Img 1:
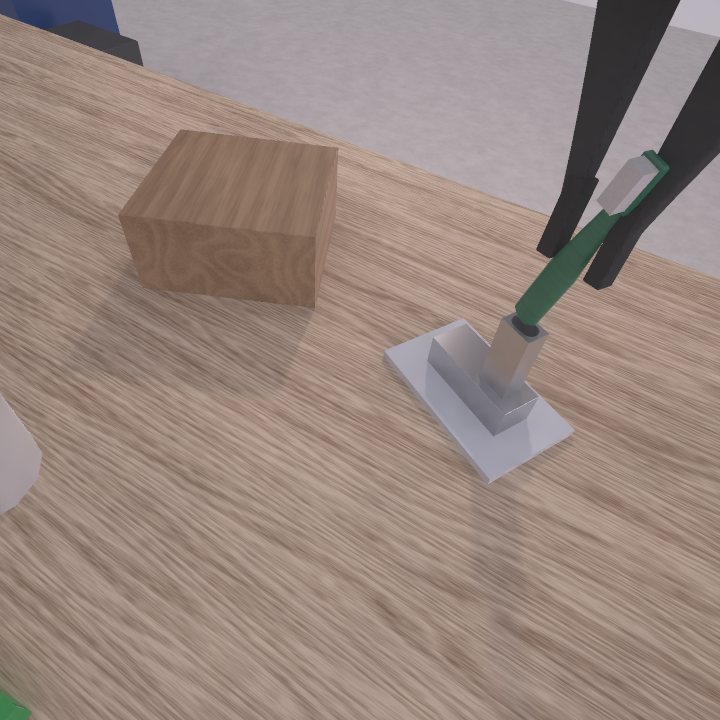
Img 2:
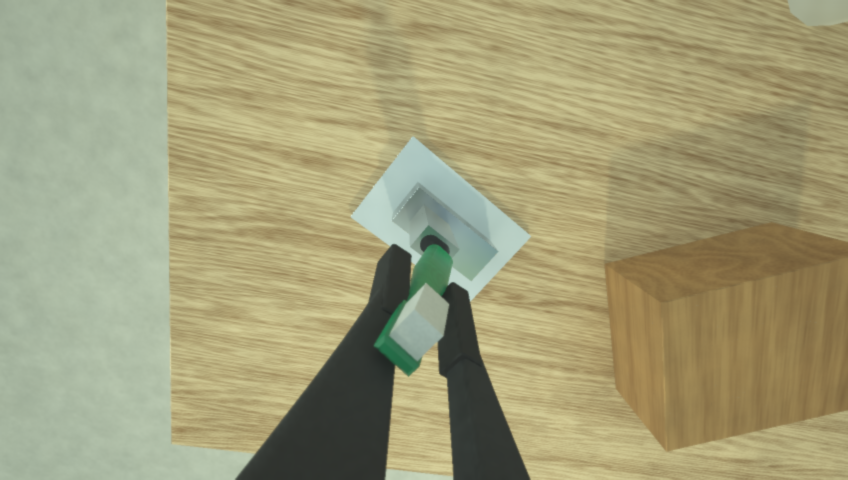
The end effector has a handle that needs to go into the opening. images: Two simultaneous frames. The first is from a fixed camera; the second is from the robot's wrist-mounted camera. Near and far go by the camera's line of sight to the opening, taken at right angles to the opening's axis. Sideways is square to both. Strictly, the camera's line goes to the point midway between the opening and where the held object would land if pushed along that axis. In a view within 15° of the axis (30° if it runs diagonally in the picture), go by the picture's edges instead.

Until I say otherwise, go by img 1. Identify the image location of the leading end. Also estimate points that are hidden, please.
(523, 317)
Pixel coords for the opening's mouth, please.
(525, 325)
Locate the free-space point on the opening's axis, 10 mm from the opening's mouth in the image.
(531, 313)
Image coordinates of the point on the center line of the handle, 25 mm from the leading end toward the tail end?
(545, 291)
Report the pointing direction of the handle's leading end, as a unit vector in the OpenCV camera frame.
[-0.19, 0.48, 0.86]
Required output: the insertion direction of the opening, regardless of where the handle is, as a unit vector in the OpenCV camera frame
[-0.08, 0.65, 0.76]
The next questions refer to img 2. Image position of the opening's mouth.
(434, 248)
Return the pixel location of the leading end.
(439, 256)
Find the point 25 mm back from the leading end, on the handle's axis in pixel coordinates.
(434, 267)
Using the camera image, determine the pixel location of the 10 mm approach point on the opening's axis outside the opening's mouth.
(436, 254)
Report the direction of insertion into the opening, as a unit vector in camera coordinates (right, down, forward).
[-0.05, -0.31, 0.95]
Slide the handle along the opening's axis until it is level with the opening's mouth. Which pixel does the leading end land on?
(439, 254)
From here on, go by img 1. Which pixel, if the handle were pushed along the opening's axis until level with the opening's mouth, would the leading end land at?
(521, 320)
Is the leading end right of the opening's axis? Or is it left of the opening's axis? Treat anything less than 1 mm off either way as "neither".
Left
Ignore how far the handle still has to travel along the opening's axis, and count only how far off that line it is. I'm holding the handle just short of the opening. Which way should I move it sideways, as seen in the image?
Right.
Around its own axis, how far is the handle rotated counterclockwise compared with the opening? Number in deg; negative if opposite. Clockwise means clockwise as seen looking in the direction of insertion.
-2
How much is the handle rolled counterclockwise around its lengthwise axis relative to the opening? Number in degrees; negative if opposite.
-2
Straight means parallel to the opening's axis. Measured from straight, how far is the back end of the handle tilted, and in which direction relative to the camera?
7°, toward the camera
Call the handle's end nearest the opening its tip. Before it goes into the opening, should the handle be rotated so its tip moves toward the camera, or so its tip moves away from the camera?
It should be rotated so its tip moves toward the camera.
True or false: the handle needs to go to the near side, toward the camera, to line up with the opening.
True
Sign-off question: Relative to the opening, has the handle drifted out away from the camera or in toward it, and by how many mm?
Out away from the camera, 3.5 mm
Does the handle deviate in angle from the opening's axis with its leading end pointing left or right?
Left
